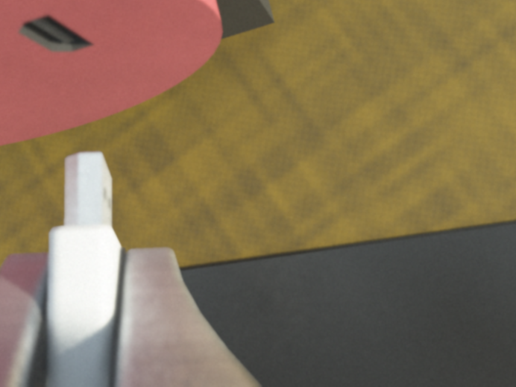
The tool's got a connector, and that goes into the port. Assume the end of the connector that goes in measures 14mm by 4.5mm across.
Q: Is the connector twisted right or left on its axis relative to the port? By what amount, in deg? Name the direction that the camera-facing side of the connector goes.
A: 17° right
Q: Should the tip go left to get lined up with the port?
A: Yes
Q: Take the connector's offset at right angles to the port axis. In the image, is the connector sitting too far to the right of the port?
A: Yes
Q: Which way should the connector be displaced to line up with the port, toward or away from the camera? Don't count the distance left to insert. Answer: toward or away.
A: toward
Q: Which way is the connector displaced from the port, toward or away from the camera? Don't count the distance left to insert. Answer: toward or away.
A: away
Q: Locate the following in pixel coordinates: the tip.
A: (88, 165)
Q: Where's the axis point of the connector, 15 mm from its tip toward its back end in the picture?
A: (88, 288)
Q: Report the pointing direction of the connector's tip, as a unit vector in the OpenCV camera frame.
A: [-0.04, -0.95, 0.30]
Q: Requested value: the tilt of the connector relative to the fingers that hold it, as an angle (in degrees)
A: 49
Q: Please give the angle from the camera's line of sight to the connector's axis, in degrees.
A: 77
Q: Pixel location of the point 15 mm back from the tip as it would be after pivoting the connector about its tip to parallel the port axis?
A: (113, 285)
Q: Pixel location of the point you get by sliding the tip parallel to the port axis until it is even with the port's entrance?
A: (62, 38)
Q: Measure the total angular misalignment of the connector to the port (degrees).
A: 11
